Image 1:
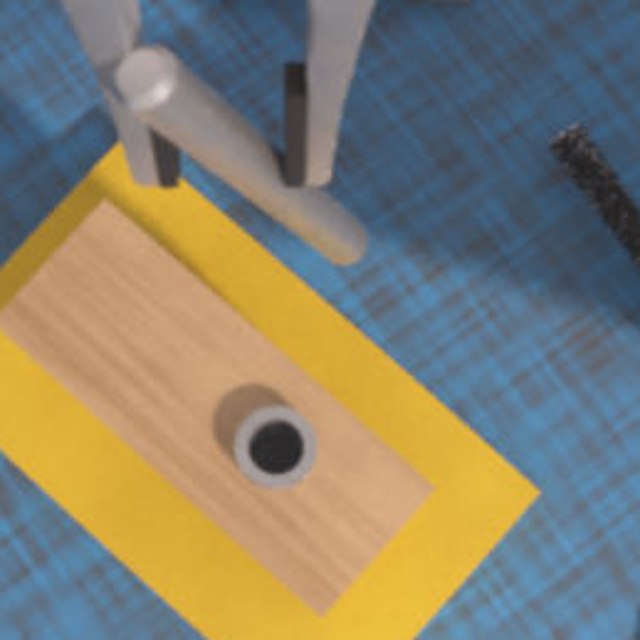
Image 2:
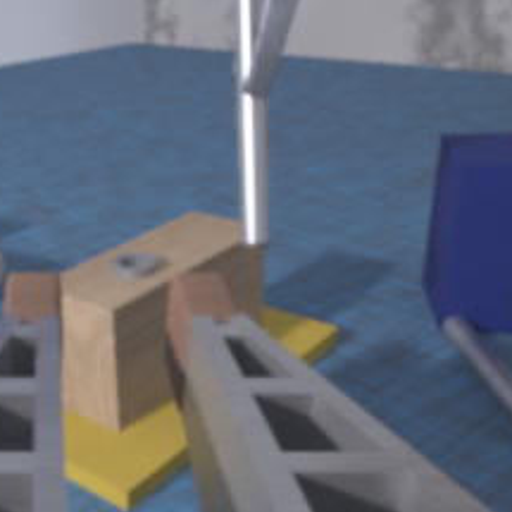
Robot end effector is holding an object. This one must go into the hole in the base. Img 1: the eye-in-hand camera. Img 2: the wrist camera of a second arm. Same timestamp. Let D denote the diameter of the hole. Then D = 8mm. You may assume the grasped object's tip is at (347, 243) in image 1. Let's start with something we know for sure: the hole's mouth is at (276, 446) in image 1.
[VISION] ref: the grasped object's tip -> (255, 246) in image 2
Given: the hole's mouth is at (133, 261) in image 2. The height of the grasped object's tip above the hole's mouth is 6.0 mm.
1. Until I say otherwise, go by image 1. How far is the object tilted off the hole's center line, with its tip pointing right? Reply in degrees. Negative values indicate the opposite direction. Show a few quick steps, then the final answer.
Tip at (347, 243)
50 mm back along its center line: (206, 126)
If it were straight, that would be at (373, 119)
The difference has a component of 167.1 px left
At about 9.8 px/mm, that's 167.1 / 9.8 = 17.1 mm
Its top leans asin(17.1 / 50) = 20° that way, so its tip points right
=> 20
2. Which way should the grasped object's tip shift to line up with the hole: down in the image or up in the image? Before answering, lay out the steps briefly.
Tip at (347, 243), hole at (276, 446)
Gap along the axis ≈ 6.0 mm
Pushed straight in, it lands at (345, 253)
Its miss has a component of 193.8 px up in the image
Scale that way ≈ 6.88 px/mm
Offset = 193.8 / 6.88 = 28.2 mm
=> Down
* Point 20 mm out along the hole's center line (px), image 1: (275, 432)
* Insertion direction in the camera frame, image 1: [0.00, 0.06, 1.00]
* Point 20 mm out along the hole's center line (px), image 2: (130, 183)
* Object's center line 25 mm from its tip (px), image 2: (253, 137)
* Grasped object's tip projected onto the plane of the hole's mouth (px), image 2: (255, 270)
